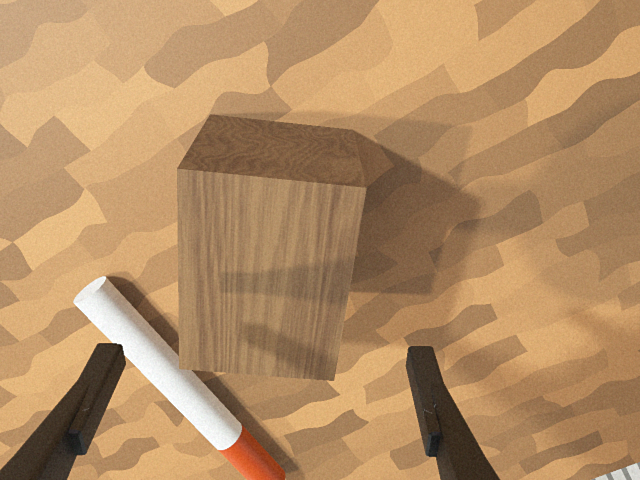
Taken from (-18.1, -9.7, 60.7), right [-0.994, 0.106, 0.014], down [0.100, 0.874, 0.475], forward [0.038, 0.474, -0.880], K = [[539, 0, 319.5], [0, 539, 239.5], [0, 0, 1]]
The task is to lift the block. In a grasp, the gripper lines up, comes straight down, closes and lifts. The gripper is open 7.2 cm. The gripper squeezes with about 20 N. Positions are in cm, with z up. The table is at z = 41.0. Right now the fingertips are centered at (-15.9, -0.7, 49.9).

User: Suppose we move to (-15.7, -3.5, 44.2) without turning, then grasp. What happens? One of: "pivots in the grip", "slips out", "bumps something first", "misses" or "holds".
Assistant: holds

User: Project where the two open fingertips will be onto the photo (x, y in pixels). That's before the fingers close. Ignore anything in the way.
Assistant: (148, 170) and (370, 174)
